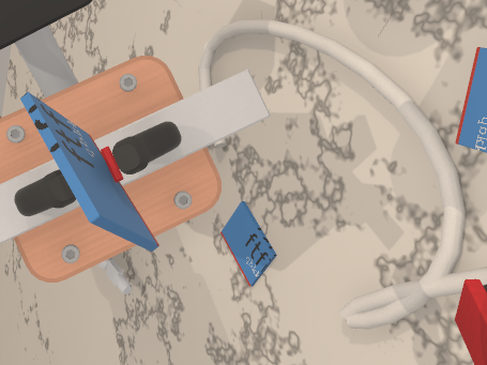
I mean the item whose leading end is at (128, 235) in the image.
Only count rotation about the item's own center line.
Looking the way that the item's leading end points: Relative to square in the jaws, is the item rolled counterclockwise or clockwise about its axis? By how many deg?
17° clockwise

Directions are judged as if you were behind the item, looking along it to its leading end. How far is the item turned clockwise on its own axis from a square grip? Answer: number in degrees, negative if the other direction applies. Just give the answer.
17

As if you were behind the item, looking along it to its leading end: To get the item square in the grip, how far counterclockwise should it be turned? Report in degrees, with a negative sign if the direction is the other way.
17
